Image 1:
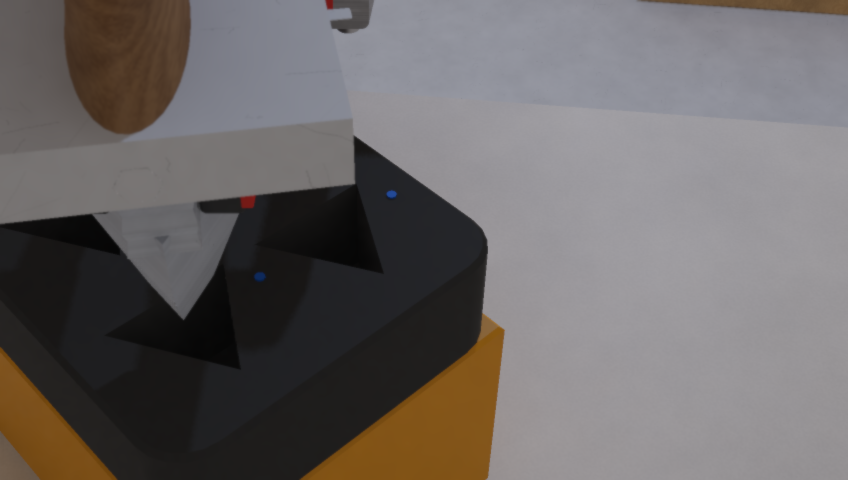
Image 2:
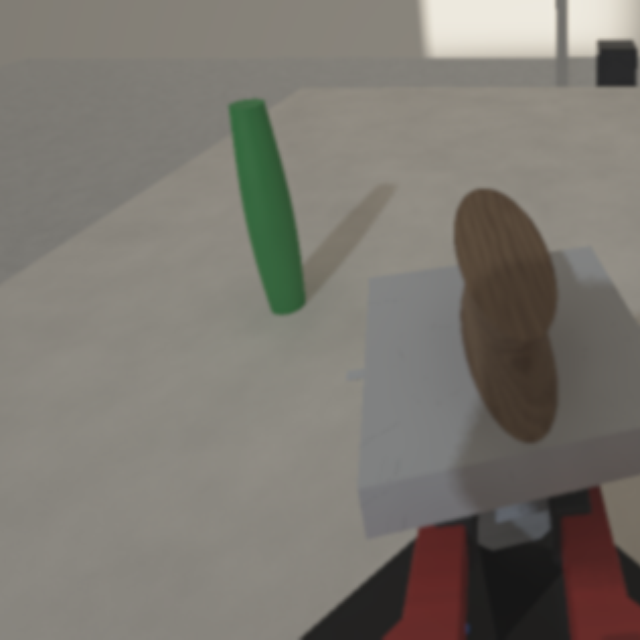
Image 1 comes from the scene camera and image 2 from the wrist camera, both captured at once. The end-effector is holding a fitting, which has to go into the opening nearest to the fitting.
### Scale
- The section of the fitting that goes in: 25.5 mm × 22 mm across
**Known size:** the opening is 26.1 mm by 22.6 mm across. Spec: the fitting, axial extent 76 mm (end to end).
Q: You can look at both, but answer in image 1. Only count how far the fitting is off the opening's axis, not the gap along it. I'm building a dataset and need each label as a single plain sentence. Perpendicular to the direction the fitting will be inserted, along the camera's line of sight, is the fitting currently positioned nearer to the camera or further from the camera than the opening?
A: It is positioned nearer to the camera.
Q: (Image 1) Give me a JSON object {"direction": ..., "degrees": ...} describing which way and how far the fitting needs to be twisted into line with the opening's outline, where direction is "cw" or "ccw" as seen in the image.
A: {"direction": "ccw", "degrees": 33}
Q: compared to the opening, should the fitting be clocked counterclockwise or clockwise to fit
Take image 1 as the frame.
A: counterclockwise
